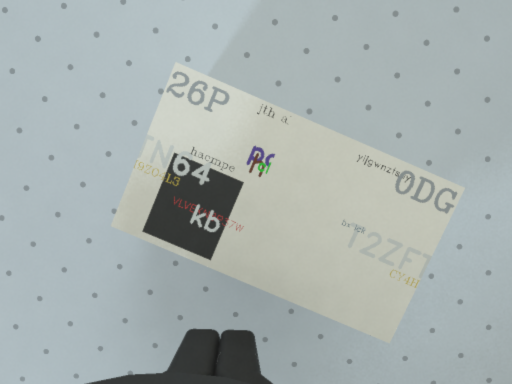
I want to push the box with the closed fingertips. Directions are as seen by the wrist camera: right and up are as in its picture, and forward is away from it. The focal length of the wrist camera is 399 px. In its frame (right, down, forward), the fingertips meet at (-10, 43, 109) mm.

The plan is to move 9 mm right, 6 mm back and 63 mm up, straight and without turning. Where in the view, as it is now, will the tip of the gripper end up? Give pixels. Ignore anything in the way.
(252, 116)

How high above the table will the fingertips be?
20 mm

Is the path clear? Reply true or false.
false

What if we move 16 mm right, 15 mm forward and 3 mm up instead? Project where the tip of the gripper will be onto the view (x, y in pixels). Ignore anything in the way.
(274, 322)

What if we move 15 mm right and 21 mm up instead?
(274, 274)

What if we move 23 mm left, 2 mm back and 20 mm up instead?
(135, 279)
